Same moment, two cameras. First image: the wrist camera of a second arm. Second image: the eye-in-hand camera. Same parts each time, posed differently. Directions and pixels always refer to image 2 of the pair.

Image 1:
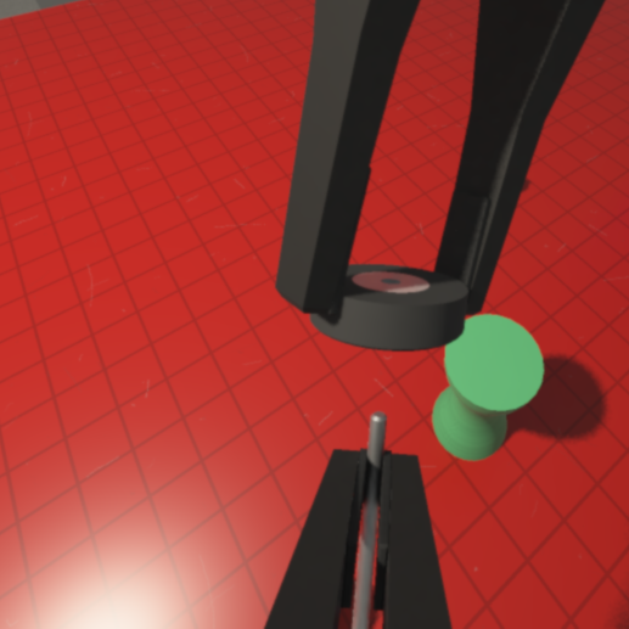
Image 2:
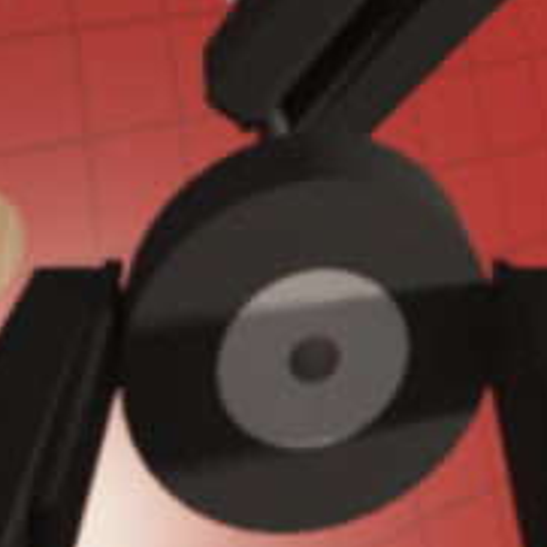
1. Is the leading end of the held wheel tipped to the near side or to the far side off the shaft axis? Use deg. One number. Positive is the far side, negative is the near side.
0
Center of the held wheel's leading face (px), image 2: (301, 294)
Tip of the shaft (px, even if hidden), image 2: (278, 174)

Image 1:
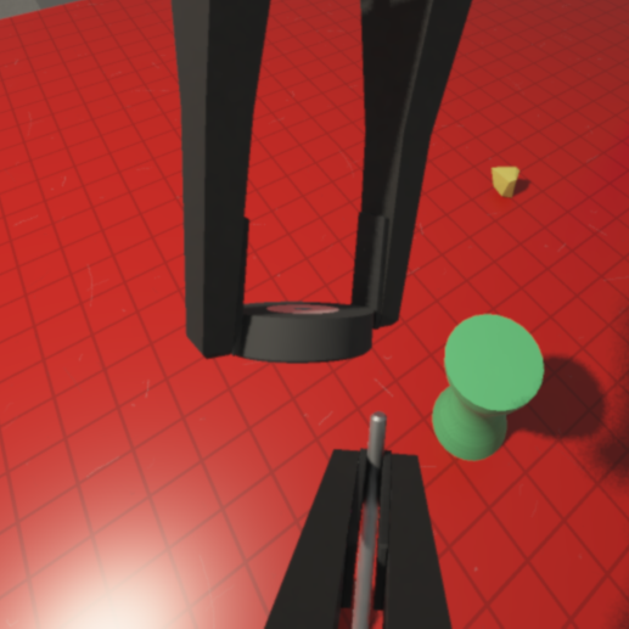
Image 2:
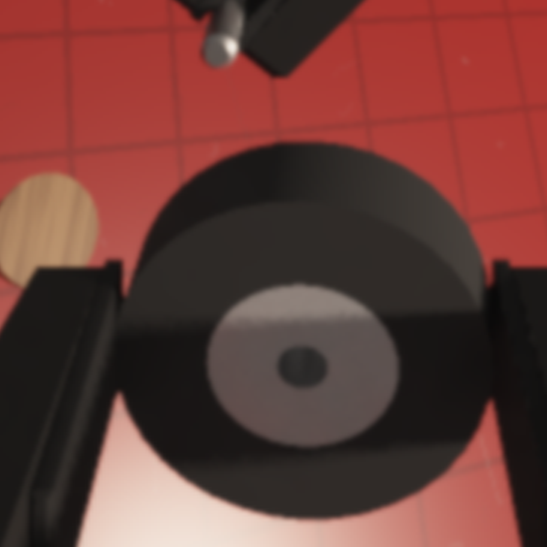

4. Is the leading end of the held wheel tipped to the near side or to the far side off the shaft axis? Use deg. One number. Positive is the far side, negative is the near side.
-10
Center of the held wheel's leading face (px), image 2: (312, 290)
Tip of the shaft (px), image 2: (217, 54)

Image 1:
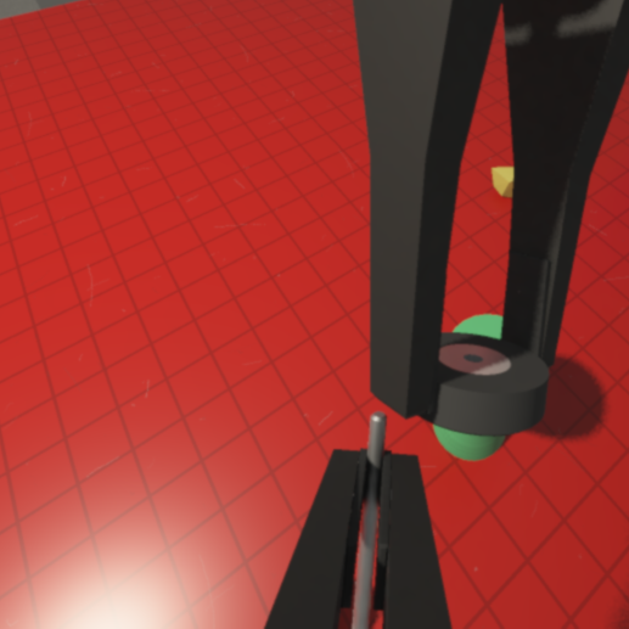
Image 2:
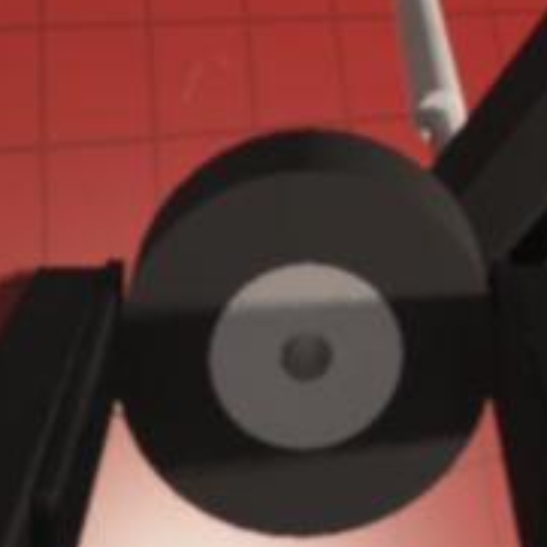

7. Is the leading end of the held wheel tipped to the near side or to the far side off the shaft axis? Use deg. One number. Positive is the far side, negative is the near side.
0
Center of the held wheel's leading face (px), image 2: (308, 295)
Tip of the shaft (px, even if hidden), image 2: (488, 367)

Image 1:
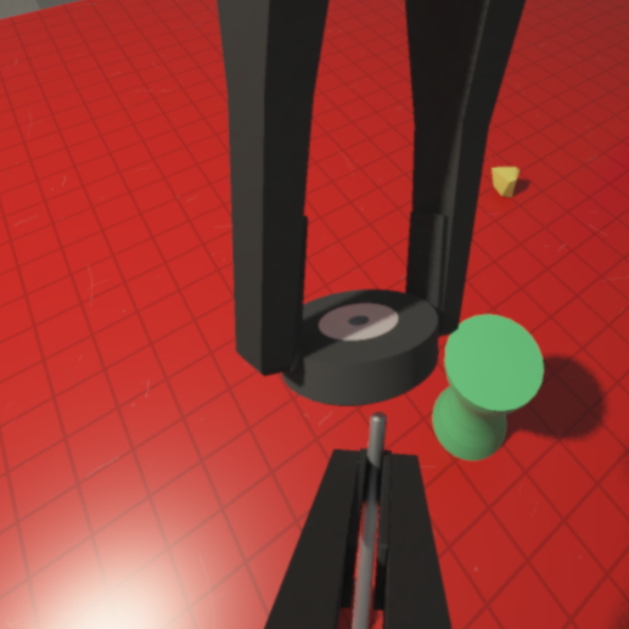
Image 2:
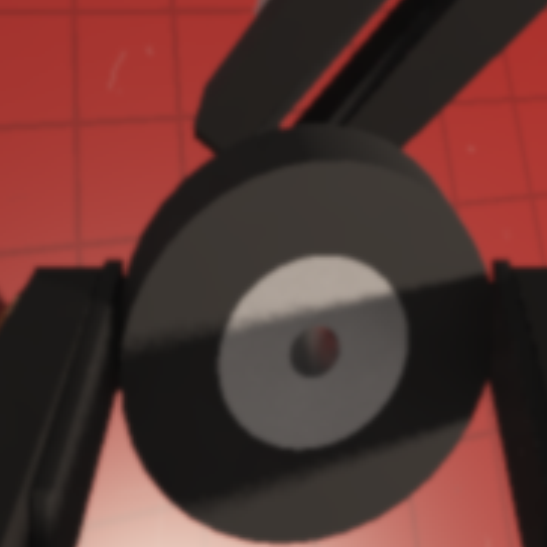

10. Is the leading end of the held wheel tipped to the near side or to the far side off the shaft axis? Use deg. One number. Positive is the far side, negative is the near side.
2
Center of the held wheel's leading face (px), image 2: (297, 297)
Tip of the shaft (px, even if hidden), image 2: (255, 213)
